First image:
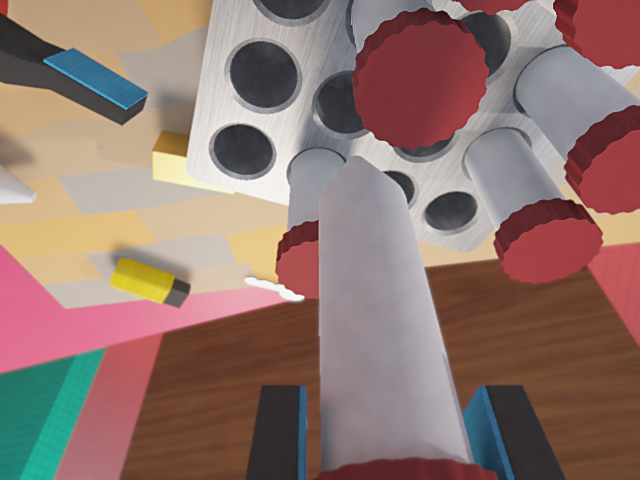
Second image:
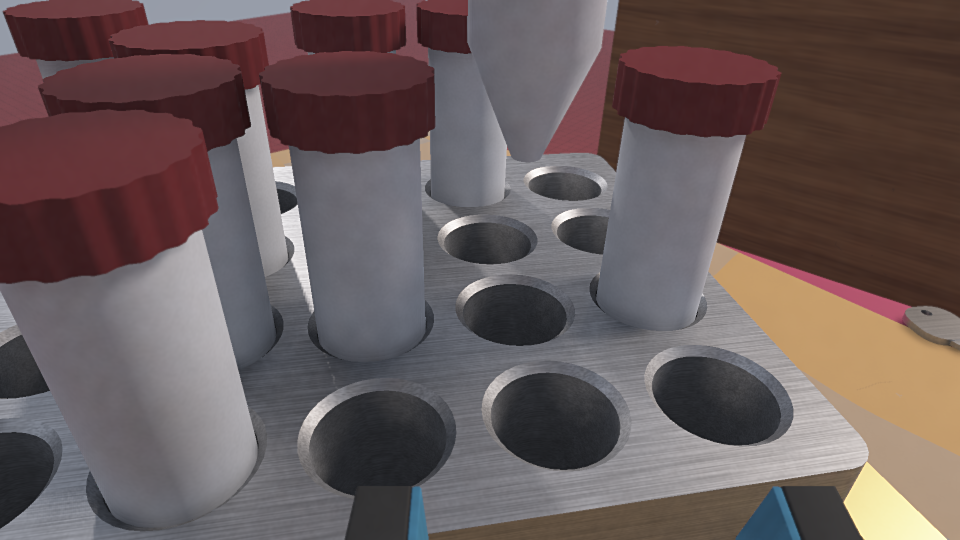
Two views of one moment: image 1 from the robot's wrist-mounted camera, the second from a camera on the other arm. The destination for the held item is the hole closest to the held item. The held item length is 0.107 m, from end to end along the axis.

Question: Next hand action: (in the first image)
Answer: It's lined up and straight, so guide it straight in.
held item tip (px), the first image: [356, 163]
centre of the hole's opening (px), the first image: [348, 107]
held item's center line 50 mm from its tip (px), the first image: [370, 276]
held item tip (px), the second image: [525, 156]
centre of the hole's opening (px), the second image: [515, 307]
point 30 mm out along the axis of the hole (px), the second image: [522, 200]
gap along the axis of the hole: 40.6 mm
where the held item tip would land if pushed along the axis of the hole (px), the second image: [515, 307]
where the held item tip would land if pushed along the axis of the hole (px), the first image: [348, 107]
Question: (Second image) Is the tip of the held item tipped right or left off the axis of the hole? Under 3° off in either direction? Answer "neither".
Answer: neither
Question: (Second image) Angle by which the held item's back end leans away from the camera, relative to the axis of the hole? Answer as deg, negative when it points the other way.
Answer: 0
